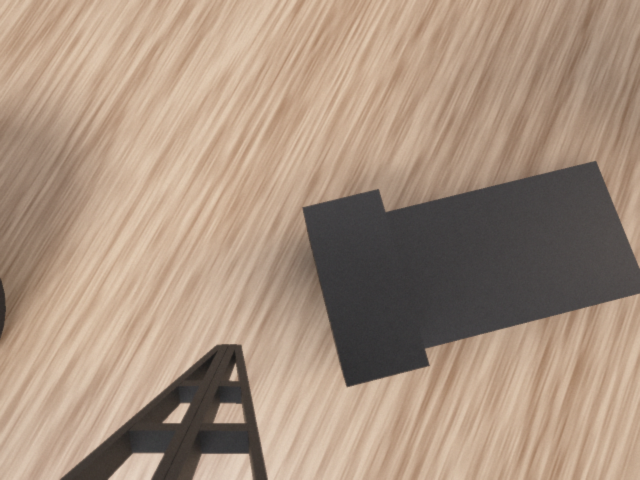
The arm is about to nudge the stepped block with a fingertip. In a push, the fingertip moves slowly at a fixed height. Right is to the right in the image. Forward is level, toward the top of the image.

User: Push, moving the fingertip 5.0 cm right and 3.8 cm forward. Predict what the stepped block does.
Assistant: It slides, and turns clockwise by about 10° (seen from above).

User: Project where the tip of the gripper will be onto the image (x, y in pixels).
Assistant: (384, 234)

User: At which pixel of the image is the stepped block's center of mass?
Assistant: (432, 270)

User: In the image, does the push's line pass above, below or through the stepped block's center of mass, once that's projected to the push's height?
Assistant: Above it
